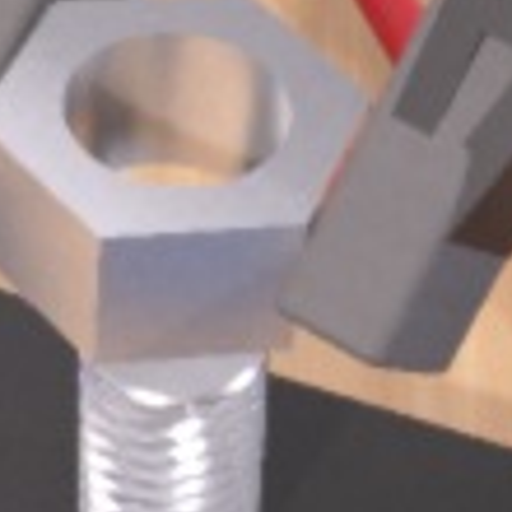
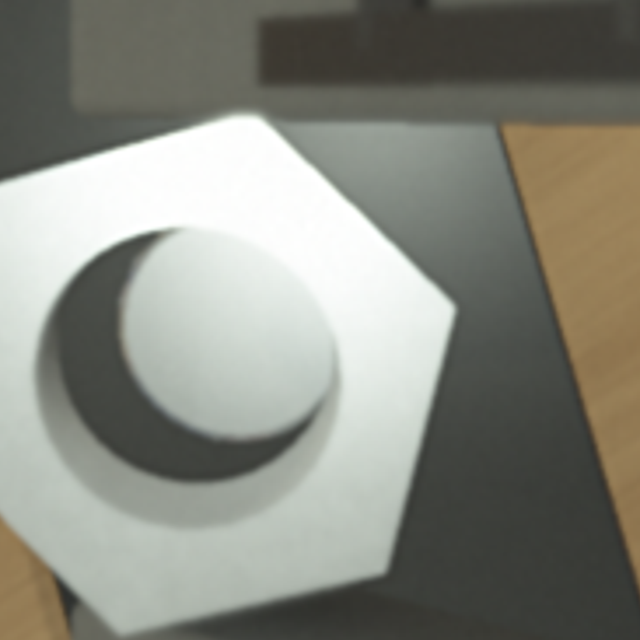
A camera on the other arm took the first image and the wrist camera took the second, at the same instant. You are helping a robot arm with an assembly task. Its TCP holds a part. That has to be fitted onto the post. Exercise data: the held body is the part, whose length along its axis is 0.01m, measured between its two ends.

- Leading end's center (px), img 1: x=167, y=239
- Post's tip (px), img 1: x=175, y=329
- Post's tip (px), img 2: x=234, y=325
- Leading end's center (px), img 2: x=194, y=347
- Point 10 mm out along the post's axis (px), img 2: x=220, y=349
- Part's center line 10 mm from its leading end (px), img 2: x=186, y=376
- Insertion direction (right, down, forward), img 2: [0.23, 0.00, 0.97]
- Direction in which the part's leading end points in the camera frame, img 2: [0.18, 0.00, 0.98]
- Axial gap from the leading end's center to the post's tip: 9 mm
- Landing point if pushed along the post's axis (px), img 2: x=208, y=326
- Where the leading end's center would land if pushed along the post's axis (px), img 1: x=163, y=342

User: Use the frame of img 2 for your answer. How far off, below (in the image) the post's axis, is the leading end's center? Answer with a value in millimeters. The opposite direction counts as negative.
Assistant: 0

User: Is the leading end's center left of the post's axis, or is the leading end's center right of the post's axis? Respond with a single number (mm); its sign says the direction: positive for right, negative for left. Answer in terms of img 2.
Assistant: -1

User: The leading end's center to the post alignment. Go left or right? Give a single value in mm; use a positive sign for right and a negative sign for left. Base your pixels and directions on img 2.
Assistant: +1
